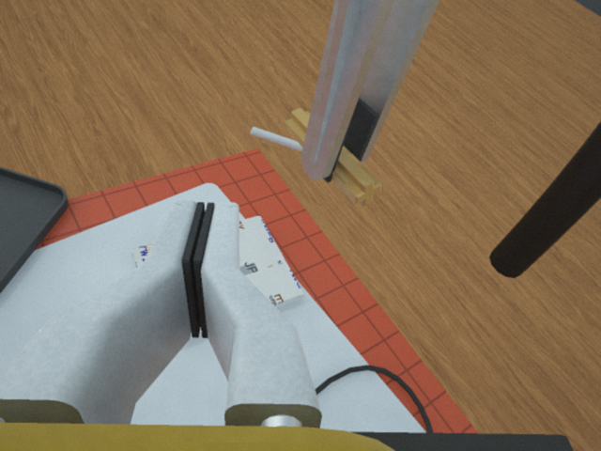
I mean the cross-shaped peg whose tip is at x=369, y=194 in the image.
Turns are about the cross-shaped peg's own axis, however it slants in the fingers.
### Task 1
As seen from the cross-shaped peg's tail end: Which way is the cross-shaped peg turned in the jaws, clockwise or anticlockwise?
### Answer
Clockwise
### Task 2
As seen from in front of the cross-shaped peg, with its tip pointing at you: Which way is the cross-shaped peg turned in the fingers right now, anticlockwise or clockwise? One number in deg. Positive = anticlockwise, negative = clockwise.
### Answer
16
